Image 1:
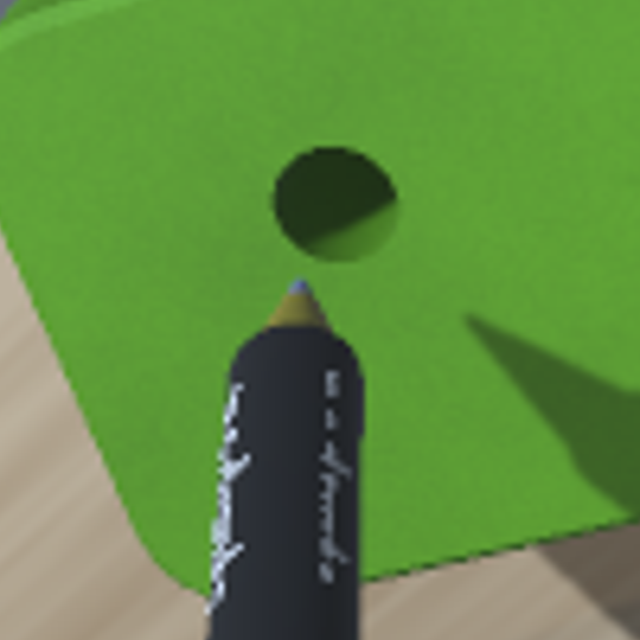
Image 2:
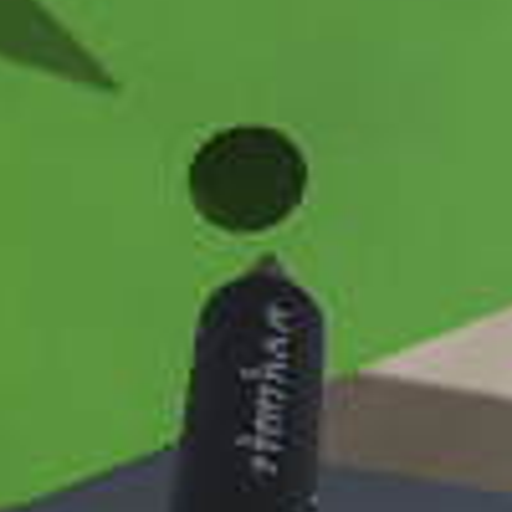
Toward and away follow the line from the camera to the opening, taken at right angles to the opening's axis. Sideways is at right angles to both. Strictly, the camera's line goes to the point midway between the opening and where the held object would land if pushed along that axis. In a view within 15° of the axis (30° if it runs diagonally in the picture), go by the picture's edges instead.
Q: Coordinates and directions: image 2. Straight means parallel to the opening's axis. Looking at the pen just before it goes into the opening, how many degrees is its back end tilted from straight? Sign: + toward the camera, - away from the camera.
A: +6°
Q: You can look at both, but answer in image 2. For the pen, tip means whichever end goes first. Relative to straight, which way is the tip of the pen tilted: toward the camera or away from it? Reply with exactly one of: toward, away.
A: away
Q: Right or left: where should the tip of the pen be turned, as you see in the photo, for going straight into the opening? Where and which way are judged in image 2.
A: left
